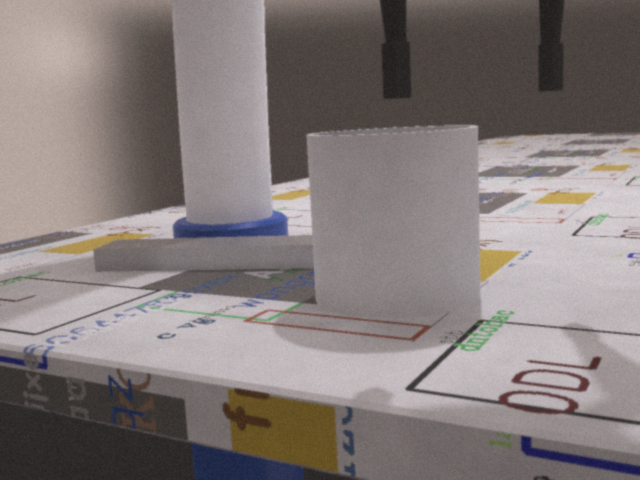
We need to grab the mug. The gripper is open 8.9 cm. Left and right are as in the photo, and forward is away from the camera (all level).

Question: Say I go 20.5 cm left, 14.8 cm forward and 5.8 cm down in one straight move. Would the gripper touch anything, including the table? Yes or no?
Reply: Yes
